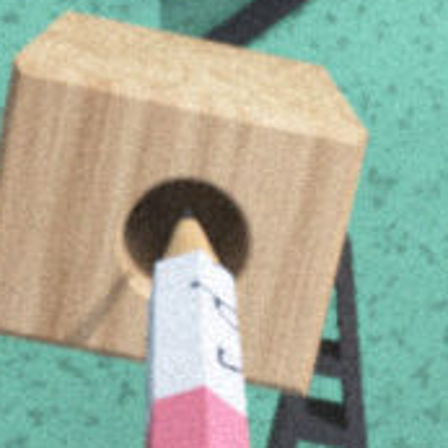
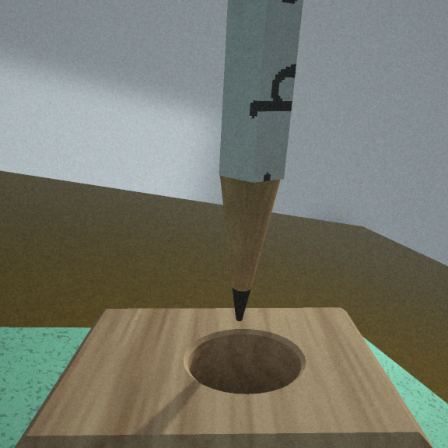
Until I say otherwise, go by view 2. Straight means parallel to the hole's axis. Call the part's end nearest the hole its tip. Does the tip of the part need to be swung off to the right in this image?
Yes.

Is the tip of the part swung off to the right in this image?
No.

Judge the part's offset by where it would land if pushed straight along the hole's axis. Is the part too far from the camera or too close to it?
Too far from the camera, by 5.0 mm.

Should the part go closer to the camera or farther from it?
Closer

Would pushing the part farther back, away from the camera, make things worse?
Yes

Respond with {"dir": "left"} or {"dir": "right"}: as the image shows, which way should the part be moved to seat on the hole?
{"dir": "right"}

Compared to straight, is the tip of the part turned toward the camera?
No
